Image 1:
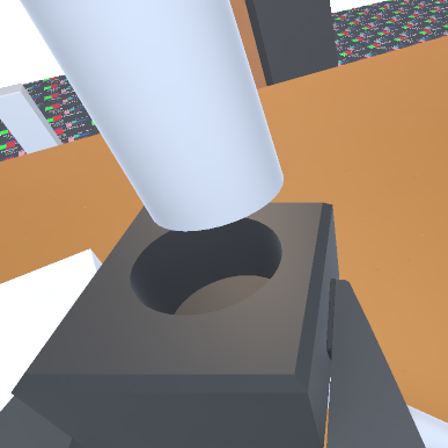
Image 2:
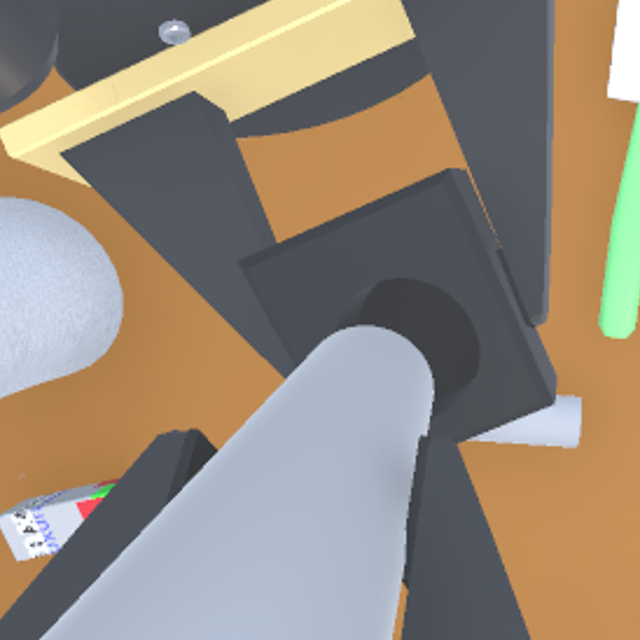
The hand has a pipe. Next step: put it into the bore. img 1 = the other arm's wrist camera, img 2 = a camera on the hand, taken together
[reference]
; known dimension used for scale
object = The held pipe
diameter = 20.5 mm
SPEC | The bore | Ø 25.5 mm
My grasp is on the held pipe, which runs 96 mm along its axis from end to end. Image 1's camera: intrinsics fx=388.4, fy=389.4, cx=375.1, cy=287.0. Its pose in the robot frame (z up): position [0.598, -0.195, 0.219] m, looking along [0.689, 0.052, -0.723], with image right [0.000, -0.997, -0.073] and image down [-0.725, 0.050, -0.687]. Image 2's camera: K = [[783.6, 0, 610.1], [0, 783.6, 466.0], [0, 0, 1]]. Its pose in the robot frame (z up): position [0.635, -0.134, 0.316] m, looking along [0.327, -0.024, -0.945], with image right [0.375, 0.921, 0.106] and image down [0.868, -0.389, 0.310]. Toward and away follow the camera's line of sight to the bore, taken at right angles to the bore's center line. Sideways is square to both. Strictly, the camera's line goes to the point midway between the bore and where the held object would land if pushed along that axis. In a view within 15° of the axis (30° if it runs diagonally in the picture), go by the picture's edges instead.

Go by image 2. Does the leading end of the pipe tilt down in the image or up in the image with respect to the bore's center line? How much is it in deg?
0 deg
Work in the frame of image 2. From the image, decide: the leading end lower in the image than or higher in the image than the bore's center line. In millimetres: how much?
lower, 3.5 mm
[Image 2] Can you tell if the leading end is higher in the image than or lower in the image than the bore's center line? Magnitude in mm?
lower, 3.5 mm
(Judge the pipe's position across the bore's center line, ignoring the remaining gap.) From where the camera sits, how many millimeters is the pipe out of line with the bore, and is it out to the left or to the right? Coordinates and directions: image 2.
3.9 mm, to the left
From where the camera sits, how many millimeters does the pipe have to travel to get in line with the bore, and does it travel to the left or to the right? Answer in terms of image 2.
3.9 mm, to the right
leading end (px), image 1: (218,192)
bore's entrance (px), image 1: (208,259)
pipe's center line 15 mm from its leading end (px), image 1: (173,89)
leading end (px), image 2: (369,388)
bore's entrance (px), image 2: (407,351)
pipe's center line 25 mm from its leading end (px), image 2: (347,433)
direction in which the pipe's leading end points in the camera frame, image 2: [-0.17, -0.33, 0.93]
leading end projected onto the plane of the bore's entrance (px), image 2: (387,371)
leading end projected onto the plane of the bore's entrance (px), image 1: (239,252)
